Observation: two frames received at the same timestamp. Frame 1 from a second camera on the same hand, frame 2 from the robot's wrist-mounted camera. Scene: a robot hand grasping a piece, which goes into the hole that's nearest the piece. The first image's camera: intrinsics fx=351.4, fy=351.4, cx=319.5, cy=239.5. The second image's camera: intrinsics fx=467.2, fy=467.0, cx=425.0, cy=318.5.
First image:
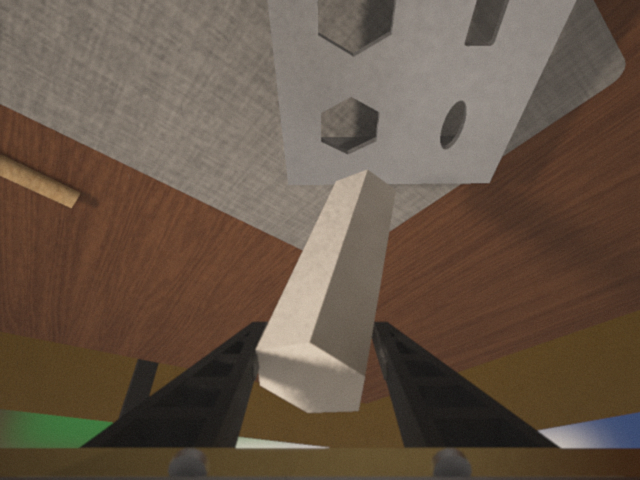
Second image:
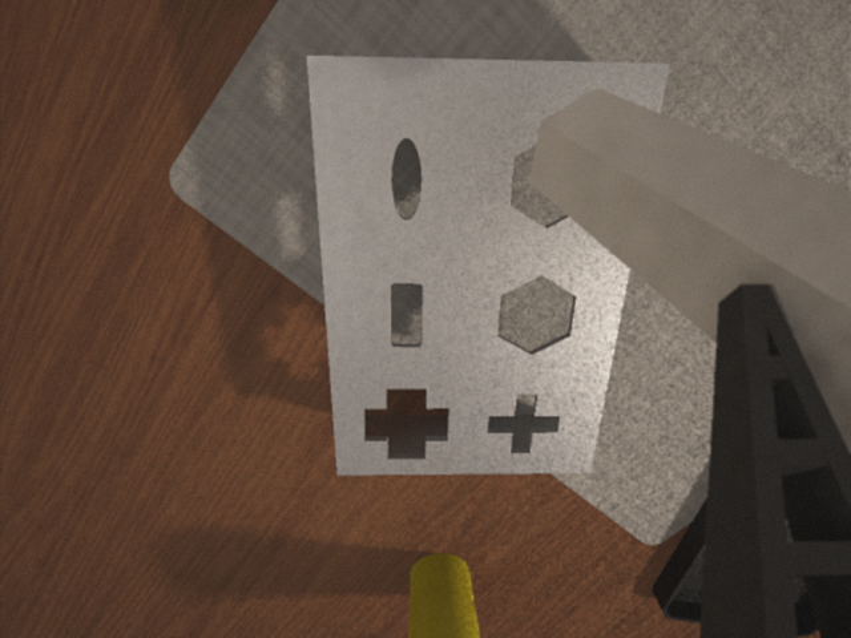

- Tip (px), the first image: x=363, y=200
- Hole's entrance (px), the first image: x=349, y=127
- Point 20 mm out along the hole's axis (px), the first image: x=351, y=151
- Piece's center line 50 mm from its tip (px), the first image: x=343, y=267
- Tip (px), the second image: x=580, y=151
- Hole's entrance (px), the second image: x=552, y=182
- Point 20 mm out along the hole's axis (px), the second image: x=569, y=189
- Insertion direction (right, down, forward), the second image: [-0.03, -0.39, 0.92]
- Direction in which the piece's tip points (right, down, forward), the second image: [-0.27, -0.60, 0.76]
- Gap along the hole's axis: 0.041 m
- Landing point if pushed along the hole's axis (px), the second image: x=541, y=144
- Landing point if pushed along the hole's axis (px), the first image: x=358, y=148
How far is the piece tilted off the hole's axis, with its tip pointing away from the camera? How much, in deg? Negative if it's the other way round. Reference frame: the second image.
-18
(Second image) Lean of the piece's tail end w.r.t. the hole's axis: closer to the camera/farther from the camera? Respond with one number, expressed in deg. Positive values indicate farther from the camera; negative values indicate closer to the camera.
18
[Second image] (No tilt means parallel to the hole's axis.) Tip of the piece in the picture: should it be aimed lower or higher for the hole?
lower
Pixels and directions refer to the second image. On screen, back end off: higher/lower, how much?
Lower, 10°
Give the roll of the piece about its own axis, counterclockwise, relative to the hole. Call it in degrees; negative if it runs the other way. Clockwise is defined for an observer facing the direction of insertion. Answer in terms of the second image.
-1
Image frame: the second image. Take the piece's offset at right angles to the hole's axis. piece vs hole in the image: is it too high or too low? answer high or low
high
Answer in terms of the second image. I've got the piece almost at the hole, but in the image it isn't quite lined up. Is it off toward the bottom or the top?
top
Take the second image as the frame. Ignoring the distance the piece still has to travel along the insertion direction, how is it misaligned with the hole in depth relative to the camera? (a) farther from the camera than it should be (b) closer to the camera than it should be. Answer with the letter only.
b
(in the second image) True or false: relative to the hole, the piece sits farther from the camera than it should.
False
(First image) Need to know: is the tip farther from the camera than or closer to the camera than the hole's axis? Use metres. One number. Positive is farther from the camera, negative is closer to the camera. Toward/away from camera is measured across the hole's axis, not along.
0.014
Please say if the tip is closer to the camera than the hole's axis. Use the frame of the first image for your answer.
No
